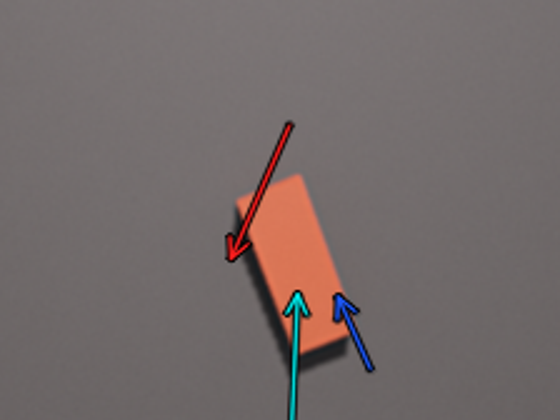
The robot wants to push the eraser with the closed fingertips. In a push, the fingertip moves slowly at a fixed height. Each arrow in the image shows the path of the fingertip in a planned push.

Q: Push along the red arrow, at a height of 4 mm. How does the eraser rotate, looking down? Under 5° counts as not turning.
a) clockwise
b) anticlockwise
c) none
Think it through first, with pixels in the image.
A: The push goes from (289, 125) to (231, 258).
In the image, it goes mostly down.
The center of mass is at (296, 265).
The push's line passes left of the center of mass.
Pushing down, left of the center of mass, turns it counterclockwise.
Answer: b
